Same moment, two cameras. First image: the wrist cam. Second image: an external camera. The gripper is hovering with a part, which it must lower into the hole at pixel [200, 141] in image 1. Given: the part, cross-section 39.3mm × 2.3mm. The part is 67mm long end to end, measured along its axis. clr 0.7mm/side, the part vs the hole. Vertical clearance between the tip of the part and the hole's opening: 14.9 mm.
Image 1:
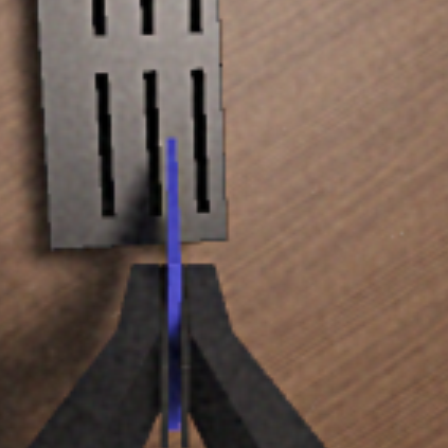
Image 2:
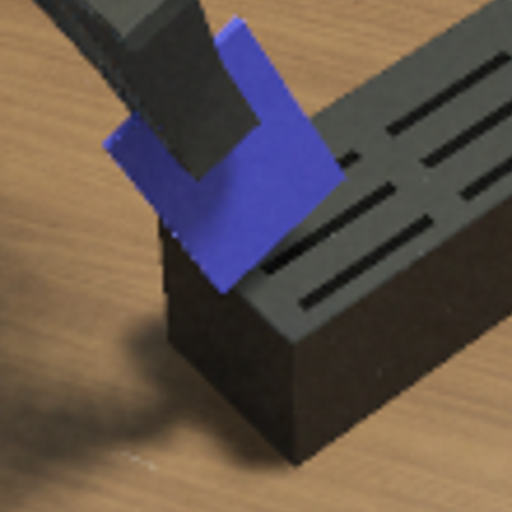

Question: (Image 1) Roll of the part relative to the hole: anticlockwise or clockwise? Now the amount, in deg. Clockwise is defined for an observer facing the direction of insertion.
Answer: 1° clockwise

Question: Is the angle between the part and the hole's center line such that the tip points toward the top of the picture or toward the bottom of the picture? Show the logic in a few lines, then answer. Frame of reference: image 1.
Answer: Tip at [171, 208]
50 mm back along its center line: [173, 306]
If it were straight, that would be at [195, 228]
The difference has a component of 79.9 px toward the bottom of the picture
At about 4.66 px/mm, that's 79.9 / 4.66 = 17.1 mm
Its rear end leans asin(17.1 / 50) = 20° that way, so its tip points toward the top of the picture
So: Up

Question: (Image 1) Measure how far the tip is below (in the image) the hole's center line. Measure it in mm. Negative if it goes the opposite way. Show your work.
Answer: Tip at [171, 208], hole at [200, 141]
Gap along the axis ≈ 14.9 mm
Pushed straight in, it lands at [166, 203]
Its miss has a component of 61.9 px toward the bottom of the picture
Scale that way ≈ 3.53 px/mm
Offset = 61.9 / 3.53 = 17.5 mm
So: 17.5

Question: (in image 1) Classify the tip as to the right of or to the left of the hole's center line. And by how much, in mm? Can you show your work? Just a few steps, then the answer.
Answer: Tip at [171, 208], hole at [200, 141]
Gap along the axis ≈ 14.9 mm
Pushed straight in, it lands at [166, 203]
Its miss has a component of 34.0 px to the left
Scale that way ≈ 3.51 px/mm
Offset = 34.0 / 3.51 = 9.7 mm
So: 9.7 mm left

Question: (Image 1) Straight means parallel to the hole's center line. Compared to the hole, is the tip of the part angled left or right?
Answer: Right.

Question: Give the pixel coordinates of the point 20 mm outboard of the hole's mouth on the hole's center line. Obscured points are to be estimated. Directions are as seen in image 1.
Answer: [210, 142]

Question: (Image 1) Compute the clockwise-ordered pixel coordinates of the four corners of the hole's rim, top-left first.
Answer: [191, 69], [204, 68], [209, 212], [196, 213]

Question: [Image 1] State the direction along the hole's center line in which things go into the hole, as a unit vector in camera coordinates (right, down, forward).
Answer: [-0.09, -0.09, 0.99]

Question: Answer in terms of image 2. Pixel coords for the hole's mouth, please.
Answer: [367, 262]

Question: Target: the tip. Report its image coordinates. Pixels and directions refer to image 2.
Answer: [282, 233]

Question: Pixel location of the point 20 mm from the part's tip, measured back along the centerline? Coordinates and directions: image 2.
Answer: [251, 191]

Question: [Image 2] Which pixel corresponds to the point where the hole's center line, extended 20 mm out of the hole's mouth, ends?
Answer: [368, 208]

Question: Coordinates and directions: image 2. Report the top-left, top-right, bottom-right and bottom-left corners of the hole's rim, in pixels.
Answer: [296, 302], [426, 213], [436, 222], [306, 311]

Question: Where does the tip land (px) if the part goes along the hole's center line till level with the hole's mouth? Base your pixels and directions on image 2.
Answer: [283, 272]
